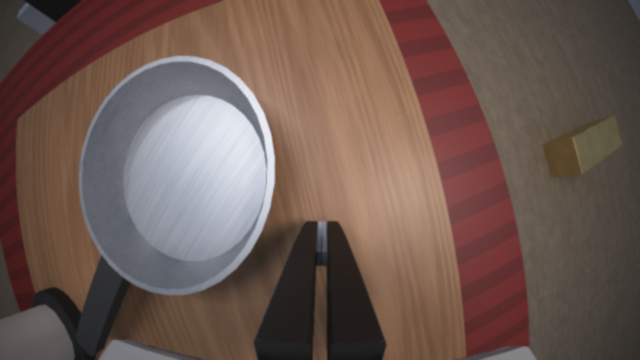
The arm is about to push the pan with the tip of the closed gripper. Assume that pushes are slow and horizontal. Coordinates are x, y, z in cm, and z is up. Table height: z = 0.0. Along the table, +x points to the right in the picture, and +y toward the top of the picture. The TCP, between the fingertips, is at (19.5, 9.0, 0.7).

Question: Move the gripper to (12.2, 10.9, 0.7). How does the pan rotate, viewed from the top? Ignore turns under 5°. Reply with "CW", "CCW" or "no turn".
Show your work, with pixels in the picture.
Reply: The push goes from (322, 228) to (205, 194).
In the picture, it goes mostly left.
The center of mass is at (171, 185). Projected to the push's height, it's at (176, 185).
The push's line passes through the center of mass.
Pushing left, through the center of mass, slides it with almost no turn.
Answer: no turn
